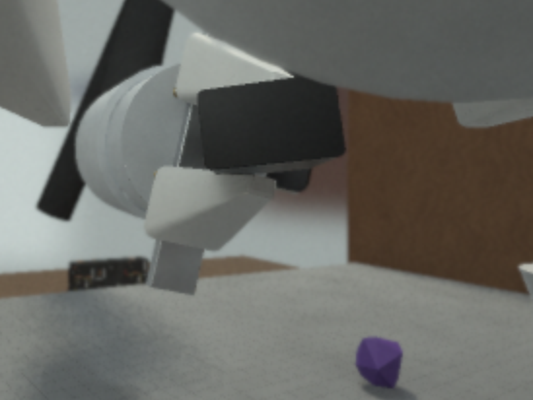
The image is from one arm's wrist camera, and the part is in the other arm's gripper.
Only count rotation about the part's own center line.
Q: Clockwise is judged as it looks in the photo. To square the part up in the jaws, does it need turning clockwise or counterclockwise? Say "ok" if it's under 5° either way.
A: clockwise
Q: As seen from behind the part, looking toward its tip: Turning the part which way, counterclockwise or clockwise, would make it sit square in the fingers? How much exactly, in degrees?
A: counterclockwise, 18°
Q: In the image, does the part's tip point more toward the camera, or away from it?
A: toward
